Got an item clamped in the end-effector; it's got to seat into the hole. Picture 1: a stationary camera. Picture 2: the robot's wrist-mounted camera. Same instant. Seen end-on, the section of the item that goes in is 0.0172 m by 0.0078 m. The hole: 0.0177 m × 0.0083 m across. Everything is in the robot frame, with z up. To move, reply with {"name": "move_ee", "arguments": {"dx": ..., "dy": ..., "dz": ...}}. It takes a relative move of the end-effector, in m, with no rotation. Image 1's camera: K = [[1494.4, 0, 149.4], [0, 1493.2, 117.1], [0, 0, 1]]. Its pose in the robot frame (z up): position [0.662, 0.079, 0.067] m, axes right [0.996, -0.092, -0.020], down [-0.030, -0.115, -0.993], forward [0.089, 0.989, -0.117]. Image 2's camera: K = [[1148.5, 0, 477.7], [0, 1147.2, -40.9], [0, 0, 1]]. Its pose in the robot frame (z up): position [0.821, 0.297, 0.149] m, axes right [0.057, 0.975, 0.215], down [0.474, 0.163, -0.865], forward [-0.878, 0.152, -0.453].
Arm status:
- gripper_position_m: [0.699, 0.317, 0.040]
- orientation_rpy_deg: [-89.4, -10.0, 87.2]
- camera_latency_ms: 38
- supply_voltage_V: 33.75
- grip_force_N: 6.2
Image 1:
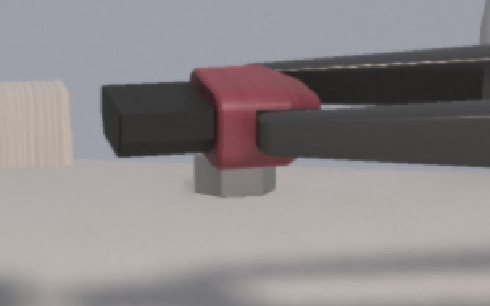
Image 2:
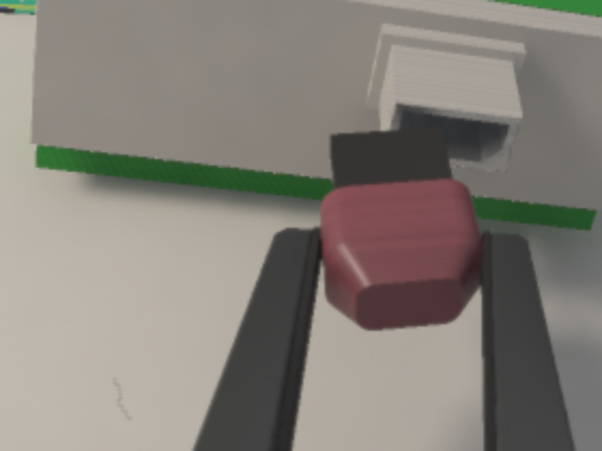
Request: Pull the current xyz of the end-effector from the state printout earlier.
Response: [0.699, 0.317, 0.040]
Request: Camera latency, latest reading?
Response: 38 ms
